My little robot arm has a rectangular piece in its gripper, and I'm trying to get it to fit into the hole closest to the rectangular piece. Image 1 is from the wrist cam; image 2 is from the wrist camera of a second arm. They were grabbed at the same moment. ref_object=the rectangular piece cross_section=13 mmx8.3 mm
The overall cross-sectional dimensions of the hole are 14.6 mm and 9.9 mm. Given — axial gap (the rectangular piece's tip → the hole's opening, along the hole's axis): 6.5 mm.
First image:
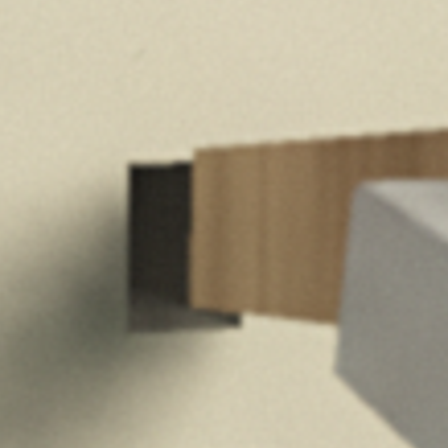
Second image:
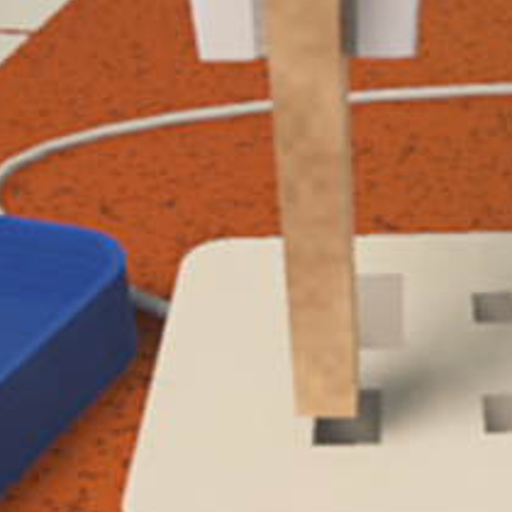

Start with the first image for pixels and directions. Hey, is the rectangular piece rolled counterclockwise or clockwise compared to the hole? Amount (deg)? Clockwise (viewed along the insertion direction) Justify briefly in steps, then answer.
Across its tip, its midline runs from [242, 306] to [243, 147]
Matched to the hole, that would run from [244, 306] to [241, 147]
So it's rolled about 2° clockwise
So: clockwise, 2 deg
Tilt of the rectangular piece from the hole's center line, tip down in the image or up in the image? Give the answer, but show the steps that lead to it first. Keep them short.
Tip at [243, 227]
10 mm back along its center line: [291, 228]
If it were straight, that would be at [292, 240]
The difference has a component of 11.4 px up in the image
At about 13.17 px/mm, that's 11.4 / 13.17 = 0.9 mm
Its tail end leans asin(0.9 / 10) = 5° that way, so its tip points down in the image
So: down
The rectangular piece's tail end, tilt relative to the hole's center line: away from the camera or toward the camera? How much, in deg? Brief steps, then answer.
If it were straight, the rectangular piece would be seen about 22° from end-on
It's seen about 20° from end-on
Its tail end leans 22 - 20 = 2° toward the camera, so its tip points away from the camera
So: toward, 2 deg
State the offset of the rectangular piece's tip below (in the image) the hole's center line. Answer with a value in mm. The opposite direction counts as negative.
-2.9
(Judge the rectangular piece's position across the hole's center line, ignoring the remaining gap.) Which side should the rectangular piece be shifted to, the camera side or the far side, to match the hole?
The camera side, 1.6 mm.
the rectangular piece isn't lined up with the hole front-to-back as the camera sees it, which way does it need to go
forward, toward the camera
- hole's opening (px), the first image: [185, 246]
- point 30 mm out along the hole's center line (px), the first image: [333, 293]
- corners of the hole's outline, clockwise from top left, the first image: [127, 163], [245, 158], [242, 329], [126, 333]
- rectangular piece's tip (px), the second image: [328, 387]
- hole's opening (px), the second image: [347, 416]
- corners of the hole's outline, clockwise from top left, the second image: [315, 390], [381, 389], [381, 444], [311, 446]
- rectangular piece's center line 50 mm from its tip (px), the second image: [309, 62]
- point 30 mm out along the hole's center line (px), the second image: [338, 231]
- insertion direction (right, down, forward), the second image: [0.03, 0.84, 0.54]
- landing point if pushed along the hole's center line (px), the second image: [330, 425]
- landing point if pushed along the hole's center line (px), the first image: [214, 219]
